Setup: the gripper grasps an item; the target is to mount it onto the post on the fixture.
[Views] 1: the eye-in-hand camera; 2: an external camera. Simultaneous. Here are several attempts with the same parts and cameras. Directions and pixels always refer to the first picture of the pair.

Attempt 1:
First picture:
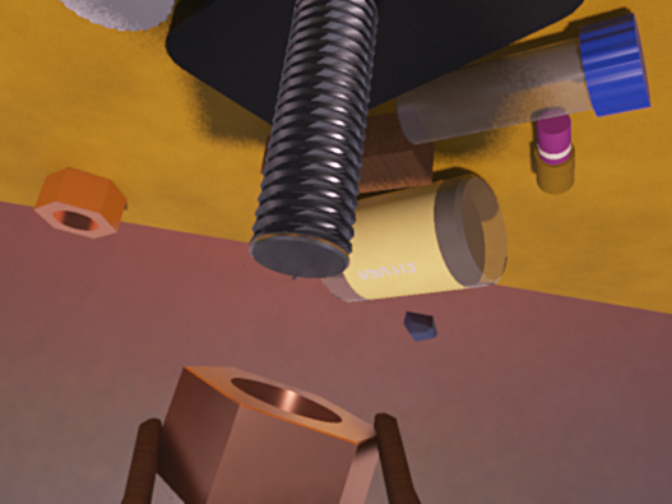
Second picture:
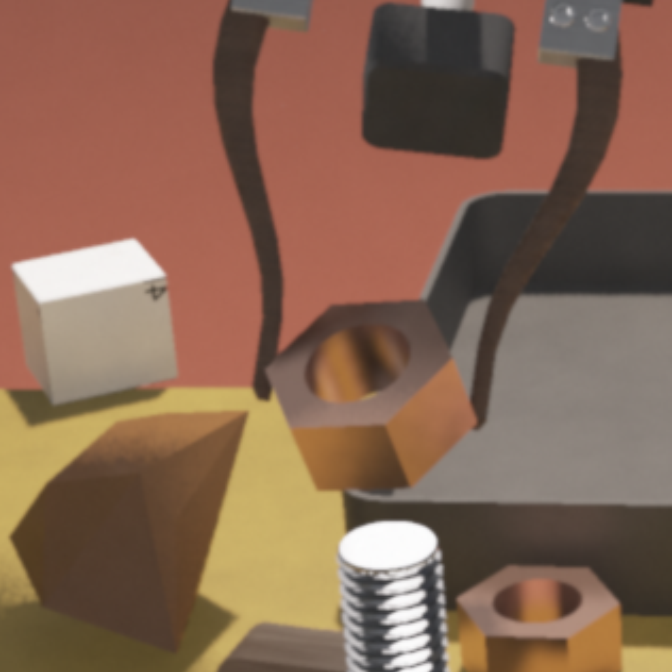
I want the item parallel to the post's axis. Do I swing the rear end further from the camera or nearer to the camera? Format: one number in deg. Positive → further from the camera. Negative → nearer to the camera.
-19

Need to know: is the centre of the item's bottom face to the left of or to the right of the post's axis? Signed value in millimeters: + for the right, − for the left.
1.7

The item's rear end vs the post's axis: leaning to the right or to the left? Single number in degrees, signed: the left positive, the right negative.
10

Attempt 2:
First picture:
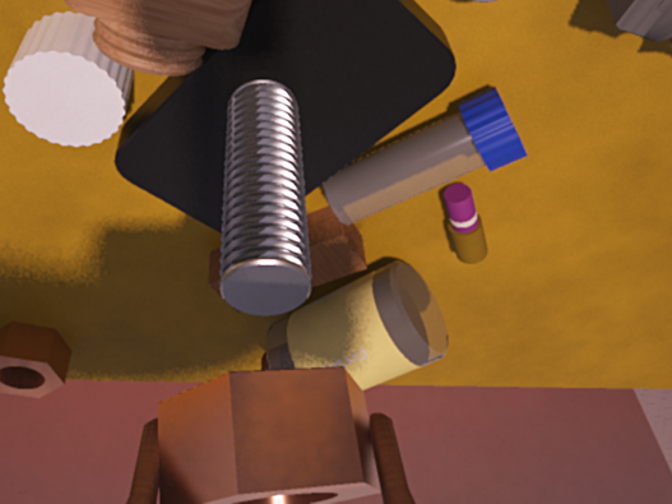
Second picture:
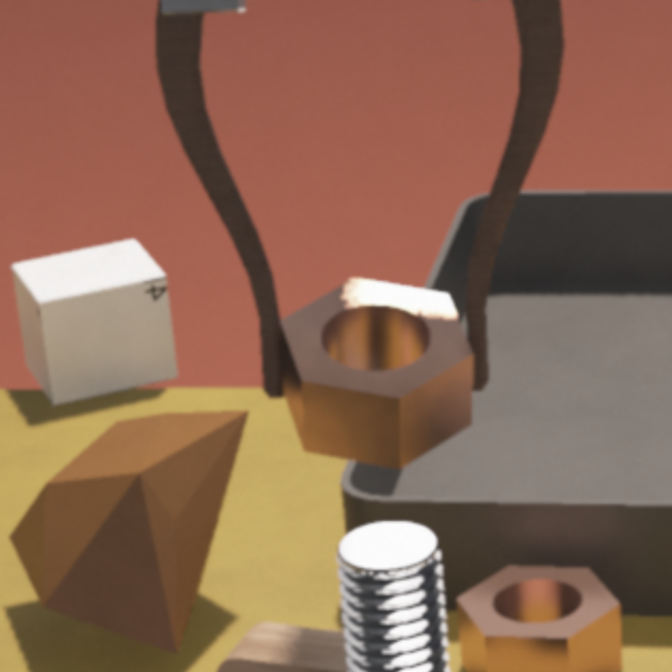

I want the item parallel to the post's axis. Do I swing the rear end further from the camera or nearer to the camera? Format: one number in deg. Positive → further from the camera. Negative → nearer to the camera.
-14

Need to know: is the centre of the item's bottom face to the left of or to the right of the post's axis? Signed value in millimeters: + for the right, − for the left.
-0.5

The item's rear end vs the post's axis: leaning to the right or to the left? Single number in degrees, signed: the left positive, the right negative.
-5

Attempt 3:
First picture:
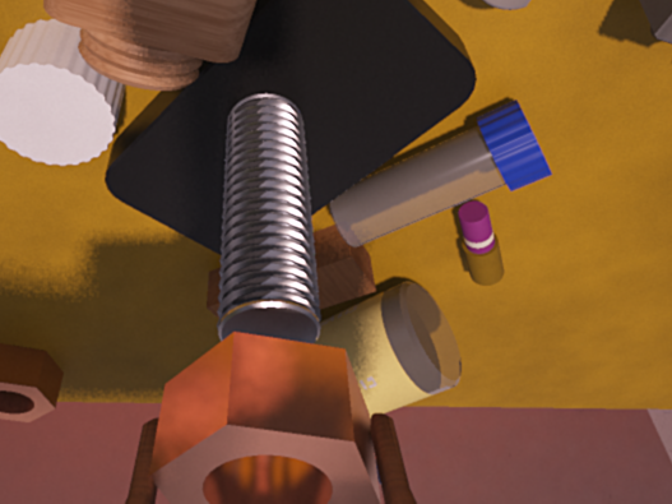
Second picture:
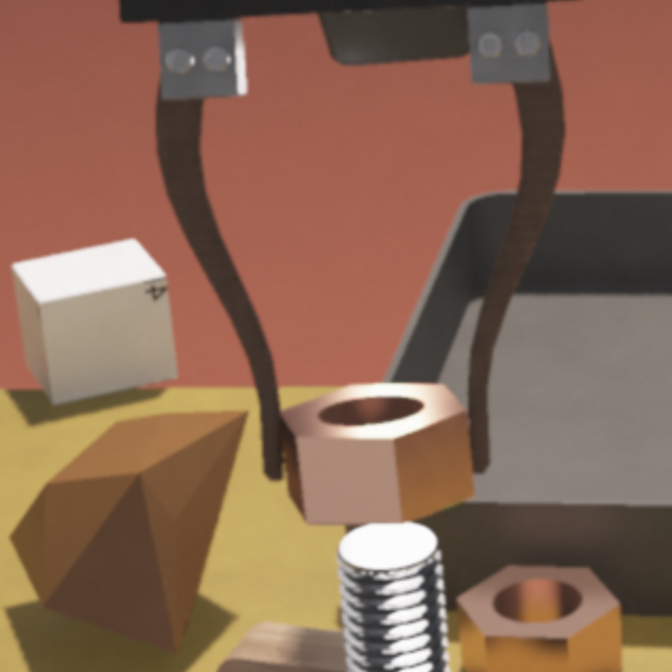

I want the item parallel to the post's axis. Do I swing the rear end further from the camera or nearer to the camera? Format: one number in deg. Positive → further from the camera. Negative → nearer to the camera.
8

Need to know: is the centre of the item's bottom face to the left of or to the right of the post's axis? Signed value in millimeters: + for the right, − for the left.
-0.3

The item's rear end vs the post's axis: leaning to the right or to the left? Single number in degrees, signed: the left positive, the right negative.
2
